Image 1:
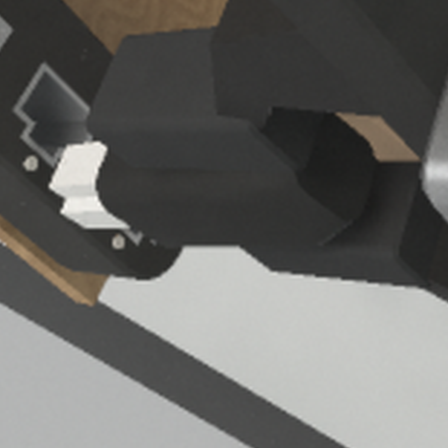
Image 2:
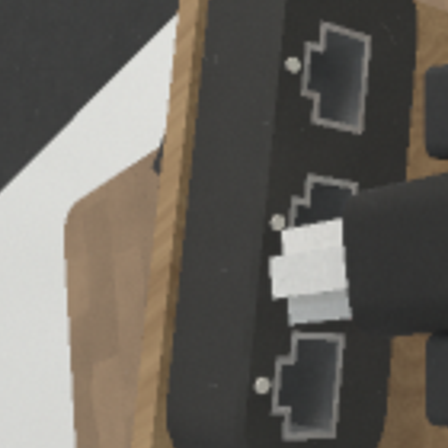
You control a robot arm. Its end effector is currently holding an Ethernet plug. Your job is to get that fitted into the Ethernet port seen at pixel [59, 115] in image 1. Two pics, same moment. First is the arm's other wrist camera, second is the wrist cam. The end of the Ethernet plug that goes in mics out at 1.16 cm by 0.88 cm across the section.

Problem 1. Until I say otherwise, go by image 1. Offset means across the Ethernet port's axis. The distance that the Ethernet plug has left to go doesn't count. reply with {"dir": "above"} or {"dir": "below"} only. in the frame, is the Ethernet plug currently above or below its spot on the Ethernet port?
{"dir": "below"}

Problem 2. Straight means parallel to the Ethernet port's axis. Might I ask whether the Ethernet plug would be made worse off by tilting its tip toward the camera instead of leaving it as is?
No

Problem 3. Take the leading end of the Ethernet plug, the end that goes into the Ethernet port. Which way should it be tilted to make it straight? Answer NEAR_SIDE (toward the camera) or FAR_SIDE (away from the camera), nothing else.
NEAR_SIDE

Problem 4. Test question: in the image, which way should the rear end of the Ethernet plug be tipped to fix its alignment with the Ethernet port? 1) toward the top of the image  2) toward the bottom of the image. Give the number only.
2

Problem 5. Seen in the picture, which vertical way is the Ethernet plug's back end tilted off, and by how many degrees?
Up, 4.7°

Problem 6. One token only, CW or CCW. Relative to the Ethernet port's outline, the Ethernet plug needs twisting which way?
CW

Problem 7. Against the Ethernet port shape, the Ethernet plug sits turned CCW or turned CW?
CCW

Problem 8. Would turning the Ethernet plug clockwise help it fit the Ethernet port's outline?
Yes.

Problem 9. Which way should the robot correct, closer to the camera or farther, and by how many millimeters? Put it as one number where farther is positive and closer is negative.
-1 mm

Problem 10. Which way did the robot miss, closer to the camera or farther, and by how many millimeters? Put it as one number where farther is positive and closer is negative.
+1 mm

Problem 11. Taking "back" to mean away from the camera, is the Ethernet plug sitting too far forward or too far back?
too far back
